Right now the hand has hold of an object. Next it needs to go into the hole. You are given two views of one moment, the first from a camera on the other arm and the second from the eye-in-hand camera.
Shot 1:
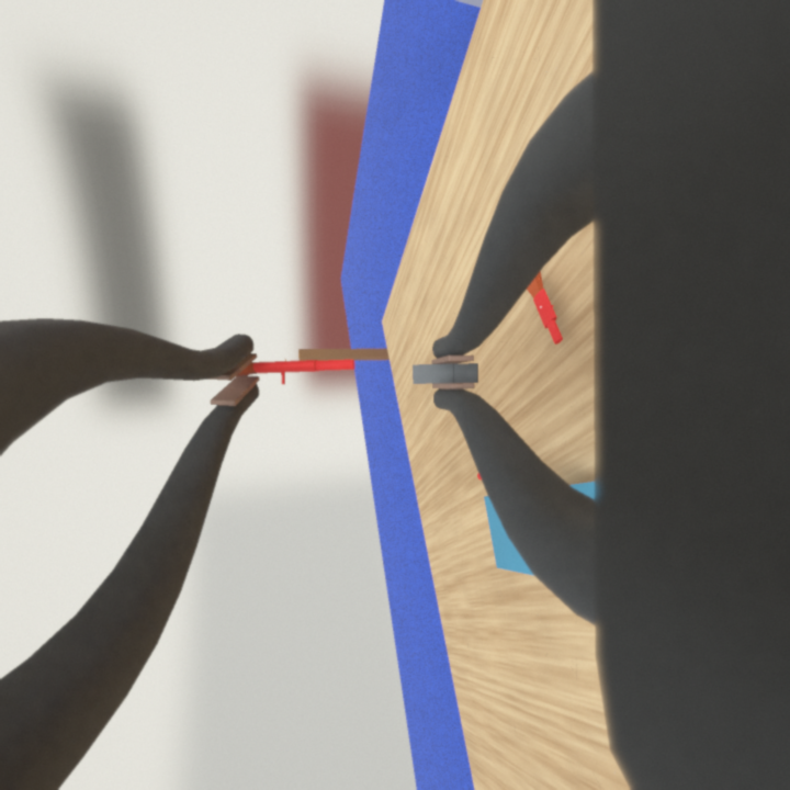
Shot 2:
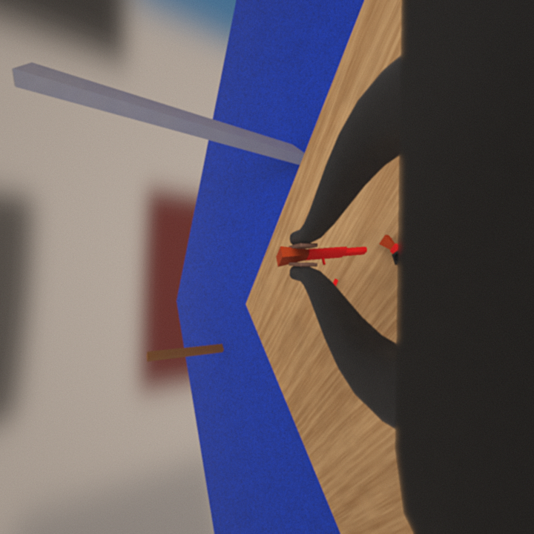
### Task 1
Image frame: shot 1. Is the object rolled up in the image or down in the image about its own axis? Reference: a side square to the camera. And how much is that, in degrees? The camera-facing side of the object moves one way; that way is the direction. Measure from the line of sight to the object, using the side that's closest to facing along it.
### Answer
Can't tell exactly from this view: probably between 16° up and 15° down. A closer look or another angle would help.
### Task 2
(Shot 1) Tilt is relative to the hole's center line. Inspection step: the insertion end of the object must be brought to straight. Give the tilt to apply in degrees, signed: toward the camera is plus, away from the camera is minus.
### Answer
3°
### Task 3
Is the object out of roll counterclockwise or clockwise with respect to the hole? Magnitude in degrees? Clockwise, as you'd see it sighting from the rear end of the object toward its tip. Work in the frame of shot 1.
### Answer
Hard to tell from this view: somewhere between 8° clockwise and 23° counterclockwise. A closer look or another angle would help.
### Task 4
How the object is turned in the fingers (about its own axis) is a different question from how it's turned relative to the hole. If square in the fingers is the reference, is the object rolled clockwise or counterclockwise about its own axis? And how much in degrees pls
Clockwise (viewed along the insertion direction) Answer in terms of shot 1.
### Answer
Can't tell exactly from this view: probably between 12° counterclockwise and 43° counterclockwise. I'd look again from closer, or from another side.
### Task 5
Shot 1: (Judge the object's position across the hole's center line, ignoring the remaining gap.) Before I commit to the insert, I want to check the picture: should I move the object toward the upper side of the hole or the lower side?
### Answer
Move it toward the lower side in the picture.
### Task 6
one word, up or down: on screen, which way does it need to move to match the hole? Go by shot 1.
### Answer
down
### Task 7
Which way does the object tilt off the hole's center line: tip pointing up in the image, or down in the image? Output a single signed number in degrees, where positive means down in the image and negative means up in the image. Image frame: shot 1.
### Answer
-1
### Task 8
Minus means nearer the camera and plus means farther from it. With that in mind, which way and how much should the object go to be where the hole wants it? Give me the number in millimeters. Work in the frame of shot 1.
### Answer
+3.7 mm
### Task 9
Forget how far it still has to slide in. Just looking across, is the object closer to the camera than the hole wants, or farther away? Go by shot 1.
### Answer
closer
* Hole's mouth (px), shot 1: [413, 374]
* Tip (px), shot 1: [353, 364]
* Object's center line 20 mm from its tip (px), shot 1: [300, 366]
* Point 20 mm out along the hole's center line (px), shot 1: [361, 375]
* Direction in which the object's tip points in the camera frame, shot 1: [1.00, -0.03, -0.01]
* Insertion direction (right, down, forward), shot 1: [1.00, -0.02, -0.07]
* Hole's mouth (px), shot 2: [397, 256]
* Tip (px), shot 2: [364, 250]
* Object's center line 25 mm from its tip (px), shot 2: [324, 253]
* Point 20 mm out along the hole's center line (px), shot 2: [366, 259]
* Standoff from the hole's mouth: 22.1 mm
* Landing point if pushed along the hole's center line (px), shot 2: [399, 247]
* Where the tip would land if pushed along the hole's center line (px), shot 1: [412, 363]
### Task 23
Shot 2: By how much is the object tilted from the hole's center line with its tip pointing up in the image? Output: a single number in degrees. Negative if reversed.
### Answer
0
